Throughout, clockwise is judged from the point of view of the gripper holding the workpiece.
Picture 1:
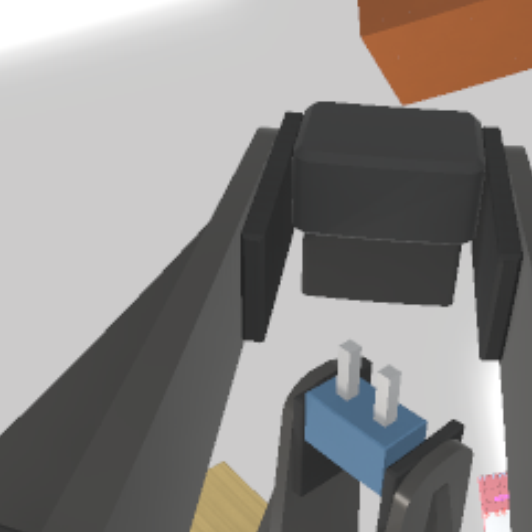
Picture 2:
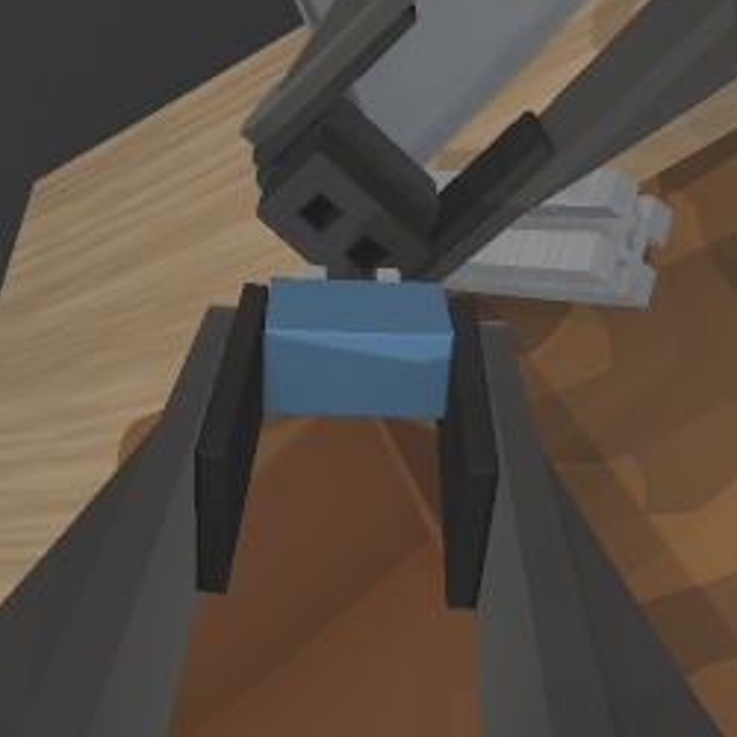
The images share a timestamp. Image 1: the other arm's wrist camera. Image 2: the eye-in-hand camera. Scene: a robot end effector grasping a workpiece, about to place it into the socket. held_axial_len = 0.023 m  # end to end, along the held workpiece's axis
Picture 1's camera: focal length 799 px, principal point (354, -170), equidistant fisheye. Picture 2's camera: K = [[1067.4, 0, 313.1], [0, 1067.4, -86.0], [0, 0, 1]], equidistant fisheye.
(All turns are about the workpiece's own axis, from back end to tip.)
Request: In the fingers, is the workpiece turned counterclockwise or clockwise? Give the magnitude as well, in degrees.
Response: 0°
